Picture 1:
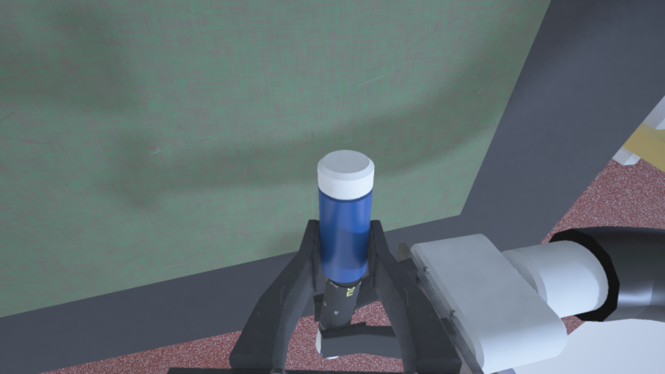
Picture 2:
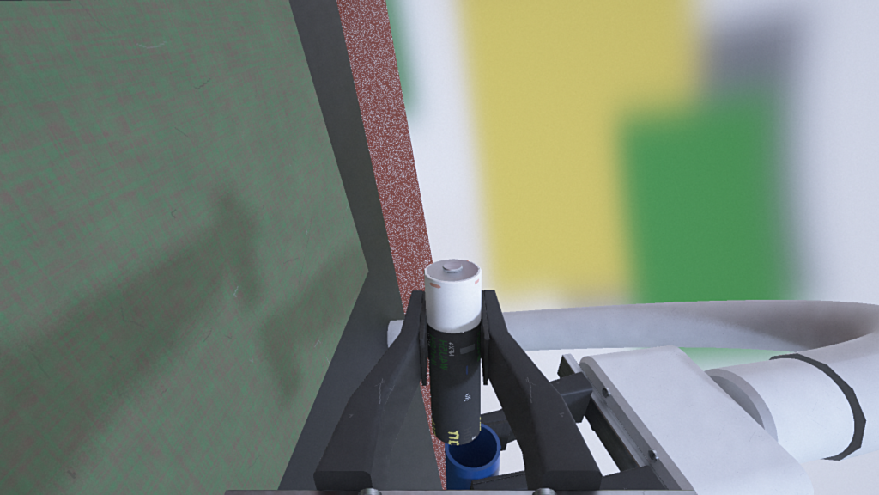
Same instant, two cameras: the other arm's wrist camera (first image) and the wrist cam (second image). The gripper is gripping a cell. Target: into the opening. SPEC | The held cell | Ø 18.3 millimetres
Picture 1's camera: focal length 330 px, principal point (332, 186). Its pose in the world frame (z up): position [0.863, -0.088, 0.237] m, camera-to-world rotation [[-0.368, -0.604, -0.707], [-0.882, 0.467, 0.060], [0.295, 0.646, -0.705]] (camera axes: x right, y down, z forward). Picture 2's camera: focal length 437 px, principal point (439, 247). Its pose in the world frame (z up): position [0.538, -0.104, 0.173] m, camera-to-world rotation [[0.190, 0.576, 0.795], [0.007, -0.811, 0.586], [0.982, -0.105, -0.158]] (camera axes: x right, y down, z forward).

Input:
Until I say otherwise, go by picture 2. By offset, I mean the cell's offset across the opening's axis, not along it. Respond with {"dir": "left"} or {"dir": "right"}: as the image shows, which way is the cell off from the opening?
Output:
{"dir": "left"}
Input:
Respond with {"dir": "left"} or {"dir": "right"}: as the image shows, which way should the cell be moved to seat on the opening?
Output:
{"dir": "right"}
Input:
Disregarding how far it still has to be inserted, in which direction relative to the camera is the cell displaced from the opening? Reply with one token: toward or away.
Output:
toward
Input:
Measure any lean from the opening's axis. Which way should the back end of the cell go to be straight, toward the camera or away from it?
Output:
Toward the camera, by 8°.
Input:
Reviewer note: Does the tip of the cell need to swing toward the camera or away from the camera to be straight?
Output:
The tip needs to swing 8° away from the camera.
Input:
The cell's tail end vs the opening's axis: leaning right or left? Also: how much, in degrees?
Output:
Left, 1°
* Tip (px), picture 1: (345, 273)
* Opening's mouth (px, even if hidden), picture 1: (343, 264)
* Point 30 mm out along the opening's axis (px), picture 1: (342, 303)
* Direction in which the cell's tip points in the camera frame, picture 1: [0.13, -0.83, -0.54]
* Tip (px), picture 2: (456, 426)
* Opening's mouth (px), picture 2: (472, 445)
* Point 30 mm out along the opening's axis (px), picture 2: (473, 391)
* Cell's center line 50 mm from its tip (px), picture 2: (453, 310)
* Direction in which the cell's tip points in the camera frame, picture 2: [0.03, 0.93, 0.37]
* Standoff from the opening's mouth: 14 mm
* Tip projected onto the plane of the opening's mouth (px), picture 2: (456, 451)
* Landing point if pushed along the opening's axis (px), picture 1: (345, 254)
